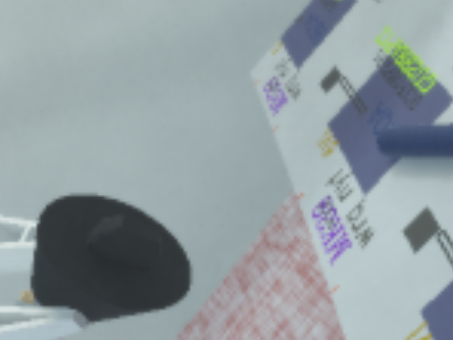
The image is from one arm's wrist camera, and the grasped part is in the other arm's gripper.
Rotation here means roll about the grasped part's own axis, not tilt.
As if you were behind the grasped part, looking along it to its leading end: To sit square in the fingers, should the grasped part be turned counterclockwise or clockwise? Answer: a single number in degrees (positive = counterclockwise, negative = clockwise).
8.0
